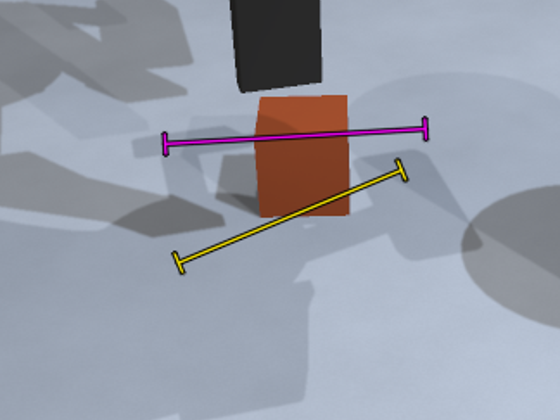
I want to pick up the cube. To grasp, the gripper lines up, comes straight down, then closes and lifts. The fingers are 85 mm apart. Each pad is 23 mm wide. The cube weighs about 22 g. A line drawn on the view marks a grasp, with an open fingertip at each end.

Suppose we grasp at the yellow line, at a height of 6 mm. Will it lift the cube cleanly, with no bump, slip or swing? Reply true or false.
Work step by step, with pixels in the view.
Open fingertips: (178, 262) and (401, 170)
Way in: clear.
The fingers overlap it by 23 mm from their tips.
They meet a corner or a slope.
That's too steep for friction to hold.
Answer: false
